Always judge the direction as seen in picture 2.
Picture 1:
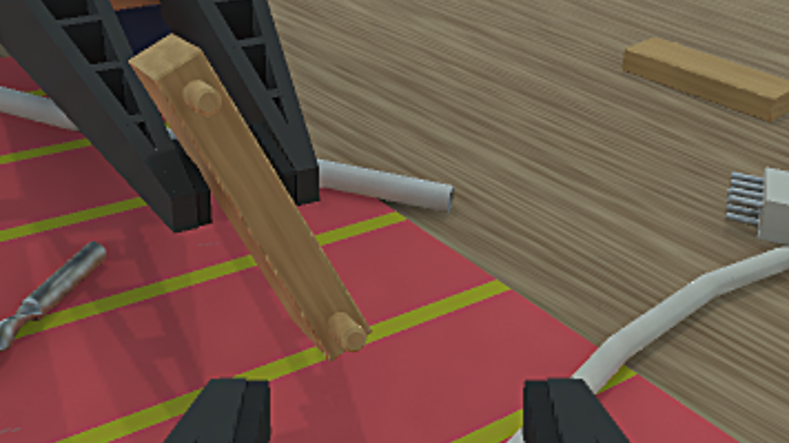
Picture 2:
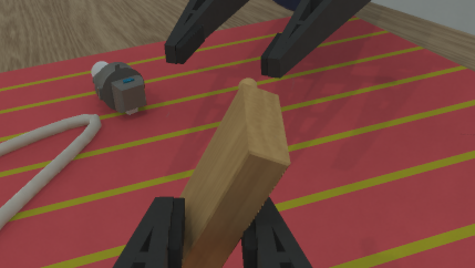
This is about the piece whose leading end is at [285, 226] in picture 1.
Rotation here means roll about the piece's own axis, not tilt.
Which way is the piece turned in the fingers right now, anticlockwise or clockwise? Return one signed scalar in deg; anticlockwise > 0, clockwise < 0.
-23
